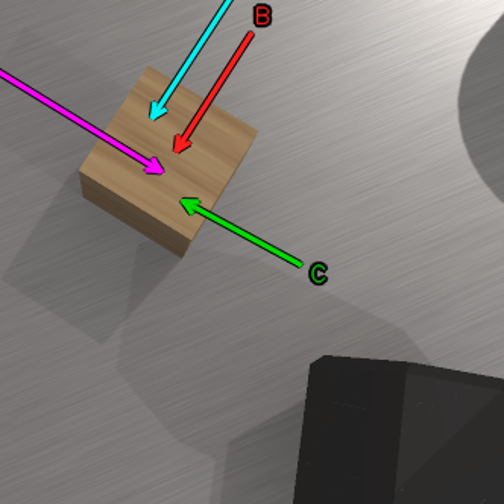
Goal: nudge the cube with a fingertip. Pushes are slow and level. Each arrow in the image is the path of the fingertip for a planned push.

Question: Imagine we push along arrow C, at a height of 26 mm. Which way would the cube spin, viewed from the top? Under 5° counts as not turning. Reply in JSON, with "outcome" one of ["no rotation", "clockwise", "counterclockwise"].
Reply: {"outcome": "clockwise"}
